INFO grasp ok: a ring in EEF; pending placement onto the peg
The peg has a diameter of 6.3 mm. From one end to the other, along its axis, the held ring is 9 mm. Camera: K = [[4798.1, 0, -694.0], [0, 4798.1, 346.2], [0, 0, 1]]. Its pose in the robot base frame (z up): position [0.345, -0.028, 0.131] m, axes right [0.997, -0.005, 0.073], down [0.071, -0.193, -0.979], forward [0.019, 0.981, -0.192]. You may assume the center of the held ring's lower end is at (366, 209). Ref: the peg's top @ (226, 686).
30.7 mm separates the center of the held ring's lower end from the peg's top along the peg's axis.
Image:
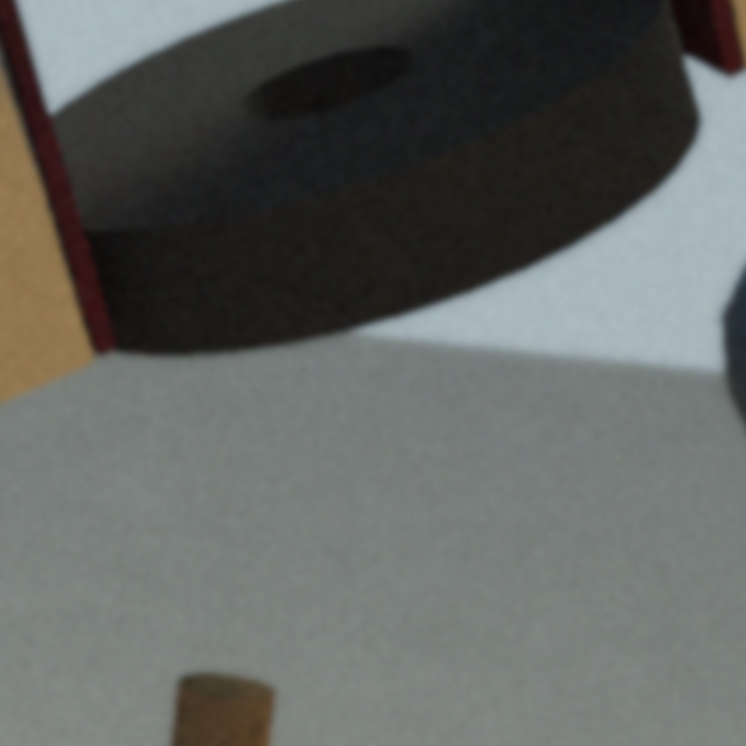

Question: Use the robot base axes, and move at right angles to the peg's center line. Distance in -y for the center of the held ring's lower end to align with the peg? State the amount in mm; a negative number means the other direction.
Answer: +6.4

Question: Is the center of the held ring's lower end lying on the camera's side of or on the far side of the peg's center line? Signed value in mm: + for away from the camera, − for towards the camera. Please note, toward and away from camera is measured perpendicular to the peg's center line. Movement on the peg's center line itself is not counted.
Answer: +7.8

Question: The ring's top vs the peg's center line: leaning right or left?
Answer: Left

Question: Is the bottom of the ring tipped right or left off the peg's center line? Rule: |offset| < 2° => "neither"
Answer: Right

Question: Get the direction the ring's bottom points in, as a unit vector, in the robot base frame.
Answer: [0.42, 0.10, -0.90]

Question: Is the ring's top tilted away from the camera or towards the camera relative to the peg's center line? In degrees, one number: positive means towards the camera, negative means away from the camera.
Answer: +12

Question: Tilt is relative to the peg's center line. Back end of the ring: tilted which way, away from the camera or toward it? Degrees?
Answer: Toward the camera, 12°

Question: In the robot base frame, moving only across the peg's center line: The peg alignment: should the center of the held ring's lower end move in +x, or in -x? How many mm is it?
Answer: -x, 6.9 mm

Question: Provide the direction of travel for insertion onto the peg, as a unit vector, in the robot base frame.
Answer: [0.00, 0.00, -1.00]
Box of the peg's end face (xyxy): [177, 672, 276, 699]
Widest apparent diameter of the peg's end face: 99 px
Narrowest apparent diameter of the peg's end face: 24 px
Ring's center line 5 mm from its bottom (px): (344, 139)
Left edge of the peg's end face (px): (177, 679)
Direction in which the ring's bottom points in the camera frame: [0.35, 0.89, 0.28]
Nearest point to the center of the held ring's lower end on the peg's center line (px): (280, 218)
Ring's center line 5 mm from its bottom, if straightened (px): (375, 133)
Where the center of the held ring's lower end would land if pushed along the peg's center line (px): (312, 667)
